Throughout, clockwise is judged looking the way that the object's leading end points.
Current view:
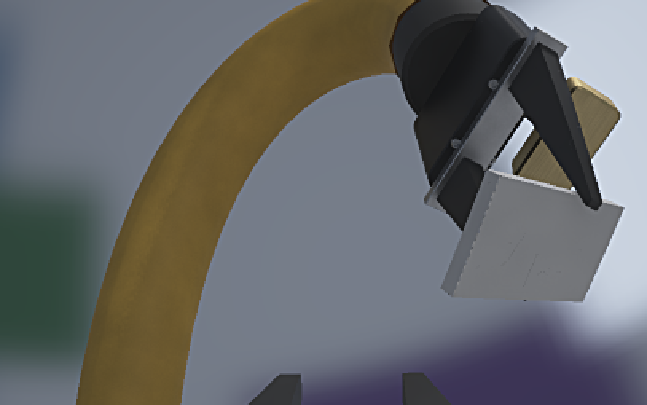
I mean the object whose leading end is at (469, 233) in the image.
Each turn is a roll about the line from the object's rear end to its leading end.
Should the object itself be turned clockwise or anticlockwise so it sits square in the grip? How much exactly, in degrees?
17° anticlockwise
